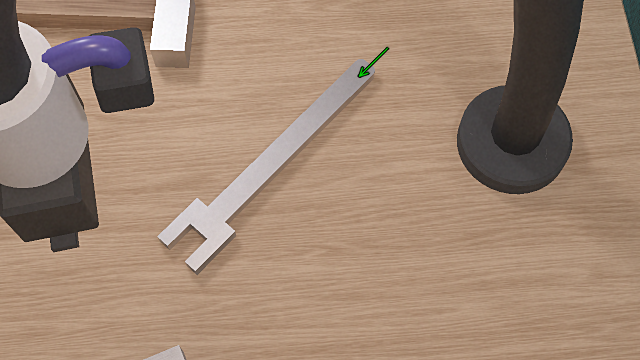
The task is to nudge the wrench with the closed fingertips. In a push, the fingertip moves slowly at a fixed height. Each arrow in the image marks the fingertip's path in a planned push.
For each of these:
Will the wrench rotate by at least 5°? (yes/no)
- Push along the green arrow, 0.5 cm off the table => no
